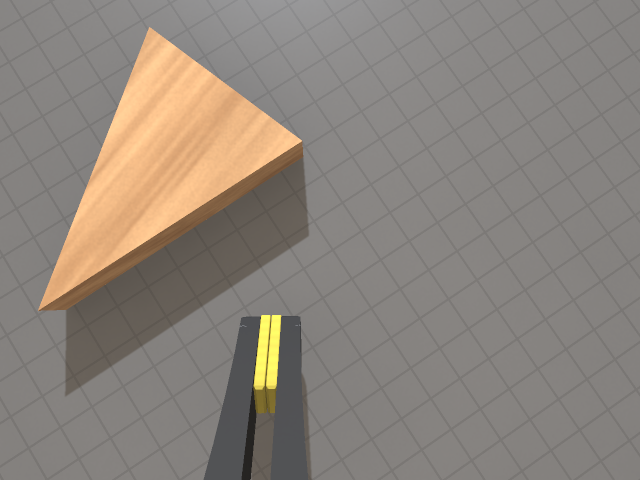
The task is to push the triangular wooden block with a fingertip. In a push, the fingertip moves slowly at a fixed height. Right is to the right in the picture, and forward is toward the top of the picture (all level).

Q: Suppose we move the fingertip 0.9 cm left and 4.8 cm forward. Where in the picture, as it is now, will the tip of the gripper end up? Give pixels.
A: (238, 123)

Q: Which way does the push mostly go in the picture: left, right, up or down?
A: up

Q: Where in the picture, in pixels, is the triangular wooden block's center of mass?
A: (172, 163)

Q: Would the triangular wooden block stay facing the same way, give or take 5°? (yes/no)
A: no
